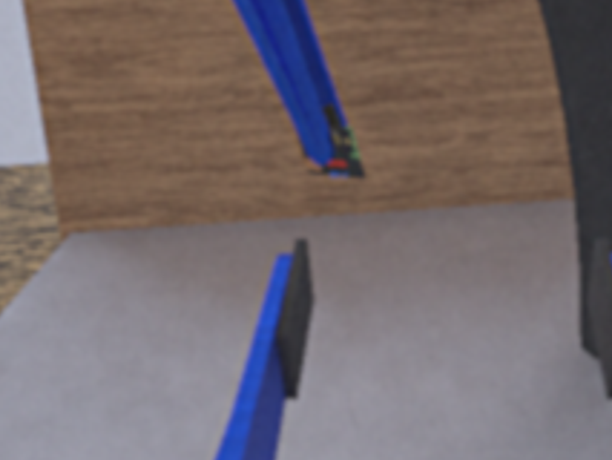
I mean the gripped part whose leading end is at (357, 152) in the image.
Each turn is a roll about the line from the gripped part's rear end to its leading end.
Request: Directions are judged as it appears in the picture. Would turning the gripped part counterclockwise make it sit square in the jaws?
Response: no
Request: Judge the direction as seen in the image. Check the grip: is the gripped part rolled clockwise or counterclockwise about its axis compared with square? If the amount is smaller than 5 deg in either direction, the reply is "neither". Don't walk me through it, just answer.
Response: counterclockwise
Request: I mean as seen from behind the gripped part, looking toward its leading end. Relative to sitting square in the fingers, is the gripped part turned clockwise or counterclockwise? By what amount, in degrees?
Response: clockwise, 14 deg
